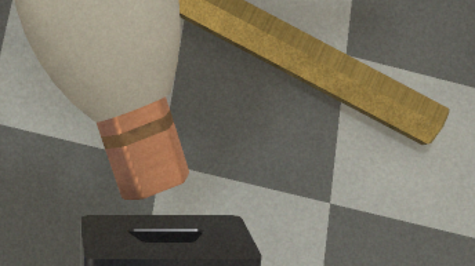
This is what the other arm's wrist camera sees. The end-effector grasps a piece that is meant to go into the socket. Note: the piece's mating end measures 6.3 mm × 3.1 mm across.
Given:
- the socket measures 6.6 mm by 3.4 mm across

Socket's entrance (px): x=166, y=235
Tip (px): x=159, y=188
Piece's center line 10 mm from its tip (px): x=122, y=74
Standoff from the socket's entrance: 4.5 mm
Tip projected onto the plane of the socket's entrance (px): x=156, y=238
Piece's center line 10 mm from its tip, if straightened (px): x=165, y=68

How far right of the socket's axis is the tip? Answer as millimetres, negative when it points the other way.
-0.9

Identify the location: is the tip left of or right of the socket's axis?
Left

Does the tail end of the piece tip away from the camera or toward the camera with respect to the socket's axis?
Away

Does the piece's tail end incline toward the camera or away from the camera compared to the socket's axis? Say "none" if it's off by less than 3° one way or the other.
Away

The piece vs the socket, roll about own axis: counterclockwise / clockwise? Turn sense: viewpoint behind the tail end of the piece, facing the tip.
Counterclockwise

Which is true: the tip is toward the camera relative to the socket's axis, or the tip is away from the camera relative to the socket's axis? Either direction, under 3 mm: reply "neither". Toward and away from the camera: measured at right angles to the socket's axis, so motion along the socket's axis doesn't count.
neither

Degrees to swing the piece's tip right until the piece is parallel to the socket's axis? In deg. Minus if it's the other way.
-21

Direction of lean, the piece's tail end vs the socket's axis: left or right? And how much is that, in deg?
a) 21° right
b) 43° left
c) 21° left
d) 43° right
c
